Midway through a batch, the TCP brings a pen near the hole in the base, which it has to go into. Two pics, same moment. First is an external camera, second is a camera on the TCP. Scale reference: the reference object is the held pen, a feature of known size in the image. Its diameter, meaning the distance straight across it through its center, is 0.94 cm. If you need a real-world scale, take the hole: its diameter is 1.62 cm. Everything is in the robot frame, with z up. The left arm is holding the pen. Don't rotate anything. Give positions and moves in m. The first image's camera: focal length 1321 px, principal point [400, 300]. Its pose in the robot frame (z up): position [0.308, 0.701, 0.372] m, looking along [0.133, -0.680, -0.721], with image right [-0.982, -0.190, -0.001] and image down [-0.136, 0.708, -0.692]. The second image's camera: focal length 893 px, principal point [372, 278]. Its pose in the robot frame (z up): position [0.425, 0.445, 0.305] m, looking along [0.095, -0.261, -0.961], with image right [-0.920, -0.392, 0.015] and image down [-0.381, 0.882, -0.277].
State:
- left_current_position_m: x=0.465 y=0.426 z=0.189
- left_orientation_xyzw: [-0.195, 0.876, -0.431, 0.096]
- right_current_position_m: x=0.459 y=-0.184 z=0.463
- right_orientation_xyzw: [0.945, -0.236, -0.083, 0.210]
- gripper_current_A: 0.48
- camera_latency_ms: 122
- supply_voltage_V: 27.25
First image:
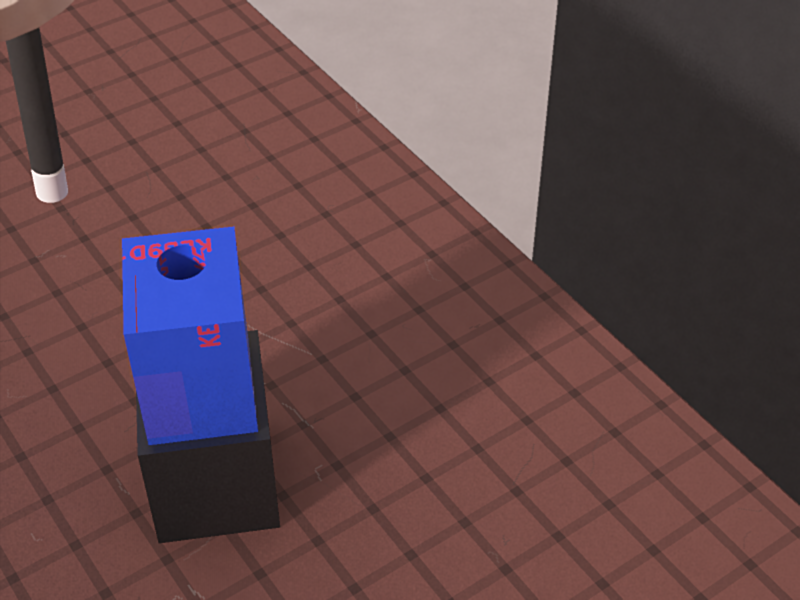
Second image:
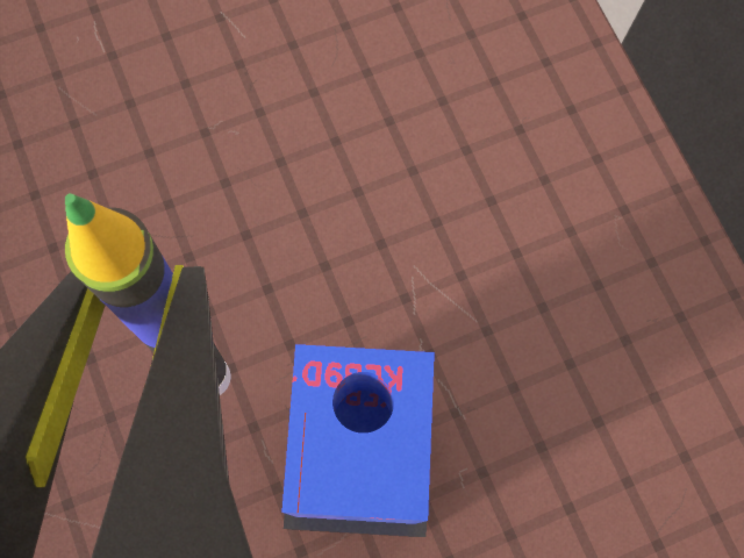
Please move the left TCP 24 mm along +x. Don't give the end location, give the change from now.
x=0.024 y=0.000 z=0.000
